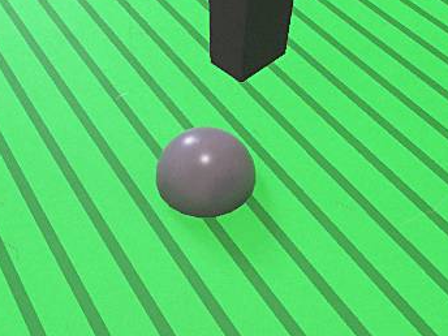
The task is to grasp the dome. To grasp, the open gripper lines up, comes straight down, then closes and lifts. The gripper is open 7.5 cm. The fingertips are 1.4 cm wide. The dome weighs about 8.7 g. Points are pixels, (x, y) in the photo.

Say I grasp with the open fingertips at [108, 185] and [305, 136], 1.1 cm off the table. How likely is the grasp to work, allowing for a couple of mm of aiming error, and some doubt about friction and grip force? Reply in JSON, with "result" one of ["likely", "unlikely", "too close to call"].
{"result": "too close to call"}
